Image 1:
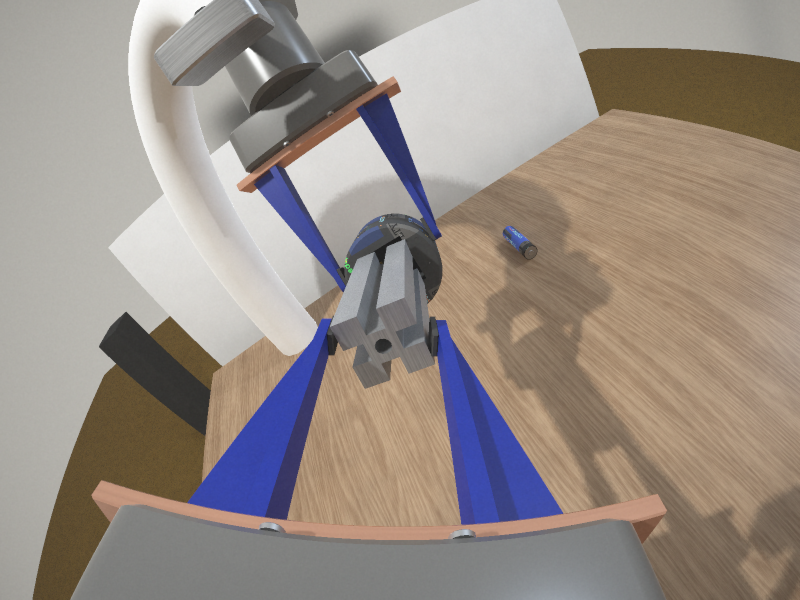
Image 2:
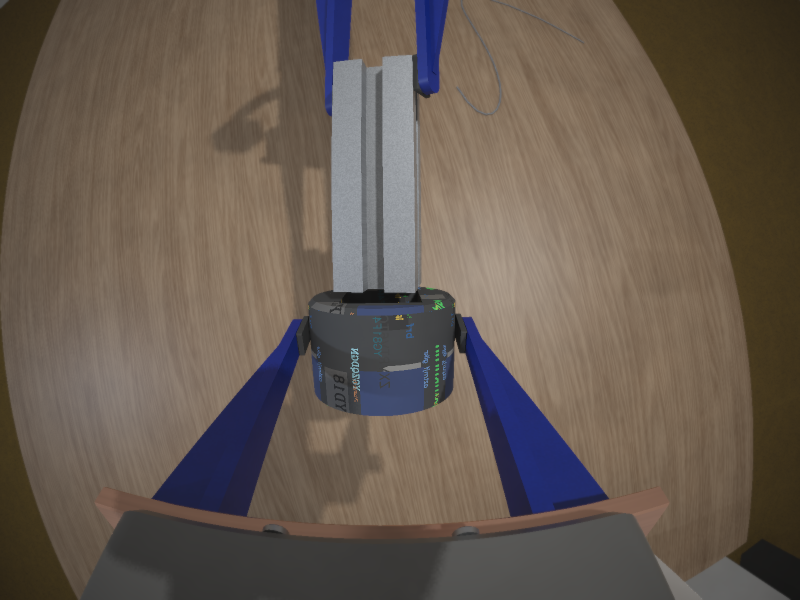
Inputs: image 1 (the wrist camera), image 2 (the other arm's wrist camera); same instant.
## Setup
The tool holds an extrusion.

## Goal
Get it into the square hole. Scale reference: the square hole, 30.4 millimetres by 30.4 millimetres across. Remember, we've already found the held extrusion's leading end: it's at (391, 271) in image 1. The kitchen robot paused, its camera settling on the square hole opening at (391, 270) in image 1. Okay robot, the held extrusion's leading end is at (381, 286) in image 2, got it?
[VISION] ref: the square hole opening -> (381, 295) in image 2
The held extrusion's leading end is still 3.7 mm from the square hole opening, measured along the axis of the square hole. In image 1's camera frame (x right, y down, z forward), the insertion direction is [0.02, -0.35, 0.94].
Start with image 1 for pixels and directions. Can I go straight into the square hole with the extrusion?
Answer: No. Roll the extrusion 8° counterclockwise, as seen from its back end. Then slide it straight in.
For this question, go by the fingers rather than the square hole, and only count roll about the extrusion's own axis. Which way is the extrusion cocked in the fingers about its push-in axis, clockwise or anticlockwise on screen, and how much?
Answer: anticlockwise, 24°
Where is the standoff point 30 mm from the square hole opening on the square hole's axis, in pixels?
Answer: (389, 287)
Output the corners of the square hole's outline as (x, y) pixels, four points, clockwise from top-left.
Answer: (356, 262), (399, 235), (426, 278), (383, 302)
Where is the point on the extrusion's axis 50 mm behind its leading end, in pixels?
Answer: (387, 305)
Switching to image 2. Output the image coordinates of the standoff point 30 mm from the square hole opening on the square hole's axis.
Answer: (380, 220)
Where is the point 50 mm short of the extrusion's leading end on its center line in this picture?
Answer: (379, 161)
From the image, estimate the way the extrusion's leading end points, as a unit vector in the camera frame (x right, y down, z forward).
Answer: [0.01, 0.99, 0.15]
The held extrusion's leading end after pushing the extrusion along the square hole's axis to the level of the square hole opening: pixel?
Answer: (381, 295)
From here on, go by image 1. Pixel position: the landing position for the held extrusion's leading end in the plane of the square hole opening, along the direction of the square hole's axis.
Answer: (391, 270)
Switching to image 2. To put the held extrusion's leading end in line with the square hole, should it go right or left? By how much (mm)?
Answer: 0 mm
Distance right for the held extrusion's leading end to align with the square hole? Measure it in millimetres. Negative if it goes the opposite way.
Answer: 0
